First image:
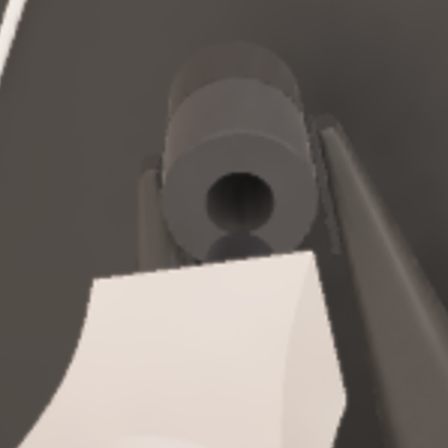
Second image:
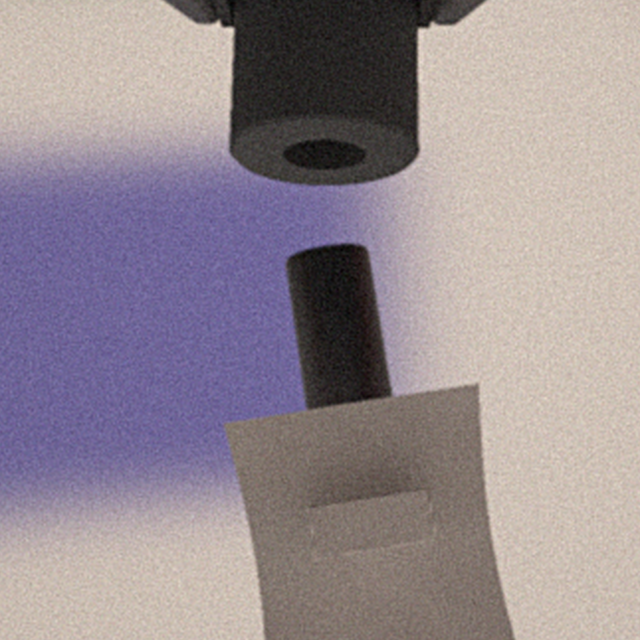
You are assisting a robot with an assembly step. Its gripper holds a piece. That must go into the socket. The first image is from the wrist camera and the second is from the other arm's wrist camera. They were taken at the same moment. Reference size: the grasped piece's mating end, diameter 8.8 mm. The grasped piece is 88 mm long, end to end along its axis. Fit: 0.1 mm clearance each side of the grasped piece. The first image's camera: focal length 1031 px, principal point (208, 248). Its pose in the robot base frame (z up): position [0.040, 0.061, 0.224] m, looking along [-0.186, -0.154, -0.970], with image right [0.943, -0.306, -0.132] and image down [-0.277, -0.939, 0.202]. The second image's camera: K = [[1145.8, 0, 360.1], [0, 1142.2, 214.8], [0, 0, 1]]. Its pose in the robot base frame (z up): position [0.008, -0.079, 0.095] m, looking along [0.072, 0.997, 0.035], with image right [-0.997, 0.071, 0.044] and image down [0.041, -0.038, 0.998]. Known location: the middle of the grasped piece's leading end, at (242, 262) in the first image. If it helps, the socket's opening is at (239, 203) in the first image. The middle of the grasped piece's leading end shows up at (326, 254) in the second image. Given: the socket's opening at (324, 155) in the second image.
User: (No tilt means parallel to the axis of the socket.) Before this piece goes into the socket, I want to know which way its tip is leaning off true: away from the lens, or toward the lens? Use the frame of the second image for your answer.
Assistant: Toward the lens
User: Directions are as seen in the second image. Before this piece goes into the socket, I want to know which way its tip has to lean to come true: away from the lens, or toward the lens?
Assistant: Away from the lens
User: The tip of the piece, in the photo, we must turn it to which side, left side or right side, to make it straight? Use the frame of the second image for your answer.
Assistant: right
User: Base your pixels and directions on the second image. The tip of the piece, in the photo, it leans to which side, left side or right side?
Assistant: left
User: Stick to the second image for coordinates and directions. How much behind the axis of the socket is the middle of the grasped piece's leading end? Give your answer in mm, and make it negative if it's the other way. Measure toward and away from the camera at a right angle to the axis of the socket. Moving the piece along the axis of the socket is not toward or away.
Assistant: -1.7
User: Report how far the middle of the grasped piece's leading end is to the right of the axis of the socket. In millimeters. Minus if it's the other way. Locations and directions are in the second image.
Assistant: +0.4
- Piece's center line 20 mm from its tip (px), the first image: (216, 360)
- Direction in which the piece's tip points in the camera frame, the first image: [0.17, -0.50, 0.85]
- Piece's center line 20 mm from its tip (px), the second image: (356, 449)
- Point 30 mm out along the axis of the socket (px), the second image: (321, 435)
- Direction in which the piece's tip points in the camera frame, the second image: [-0.16, -0.95, 0.26]
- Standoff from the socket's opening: 11.7 mm
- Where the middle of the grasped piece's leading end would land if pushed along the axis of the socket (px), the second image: (327, 149)
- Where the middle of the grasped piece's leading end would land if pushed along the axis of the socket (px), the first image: (239, 215)
